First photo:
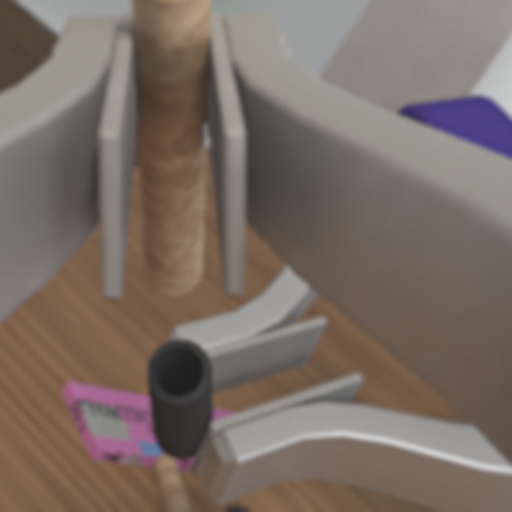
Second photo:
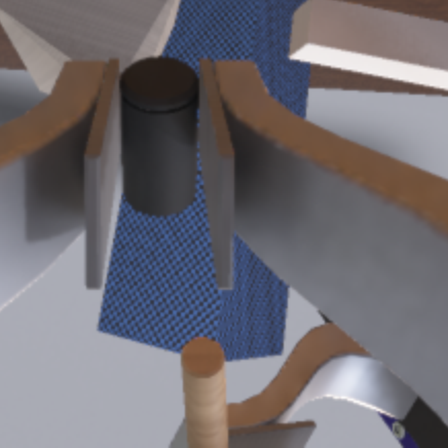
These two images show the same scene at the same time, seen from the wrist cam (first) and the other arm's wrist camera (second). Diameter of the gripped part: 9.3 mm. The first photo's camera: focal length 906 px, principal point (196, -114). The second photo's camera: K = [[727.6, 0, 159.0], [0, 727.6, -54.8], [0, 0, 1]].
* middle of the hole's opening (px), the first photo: (179, 370)
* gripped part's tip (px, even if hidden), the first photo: (173, 268)
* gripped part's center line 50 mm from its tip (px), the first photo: (171, 55)
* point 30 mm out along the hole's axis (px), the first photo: (173, 284)
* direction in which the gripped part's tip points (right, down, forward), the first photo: [-0.01, 0.79, 0.62]
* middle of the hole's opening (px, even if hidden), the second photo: (159, 187)
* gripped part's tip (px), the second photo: (202, 355)
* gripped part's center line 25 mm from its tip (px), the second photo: (206, 428)
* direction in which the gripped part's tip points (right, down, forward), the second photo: [-0.07, -0.90, -0.43]
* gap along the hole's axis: 0.0502 m
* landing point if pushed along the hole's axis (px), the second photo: (209, 174)
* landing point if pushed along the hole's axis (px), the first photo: (183, 422)
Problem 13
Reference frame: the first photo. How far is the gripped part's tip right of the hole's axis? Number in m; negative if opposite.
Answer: 0.0001
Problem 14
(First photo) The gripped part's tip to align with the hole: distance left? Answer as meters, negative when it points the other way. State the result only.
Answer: 0.0001
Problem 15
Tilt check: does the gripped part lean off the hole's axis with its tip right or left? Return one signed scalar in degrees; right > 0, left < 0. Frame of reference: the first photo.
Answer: -1.8
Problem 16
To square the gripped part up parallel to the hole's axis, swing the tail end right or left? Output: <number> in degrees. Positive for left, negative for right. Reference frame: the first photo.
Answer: 1.8
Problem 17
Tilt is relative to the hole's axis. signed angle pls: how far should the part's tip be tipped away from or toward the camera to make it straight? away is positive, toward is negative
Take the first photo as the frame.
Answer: -3.3°
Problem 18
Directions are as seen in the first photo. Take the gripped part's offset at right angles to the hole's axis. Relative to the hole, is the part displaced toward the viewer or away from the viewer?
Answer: Toward the viewer
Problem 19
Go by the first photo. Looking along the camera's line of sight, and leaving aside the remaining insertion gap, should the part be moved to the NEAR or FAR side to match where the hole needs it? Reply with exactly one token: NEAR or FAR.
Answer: FAR
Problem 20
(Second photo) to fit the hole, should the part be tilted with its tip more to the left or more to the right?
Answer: right
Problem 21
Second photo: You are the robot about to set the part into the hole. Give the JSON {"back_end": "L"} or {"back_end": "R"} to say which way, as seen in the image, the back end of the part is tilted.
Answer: {"back_end": "R"}
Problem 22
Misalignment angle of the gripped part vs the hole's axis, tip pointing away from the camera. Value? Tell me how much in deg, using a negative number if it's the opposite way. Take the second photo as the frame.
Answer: 0.3
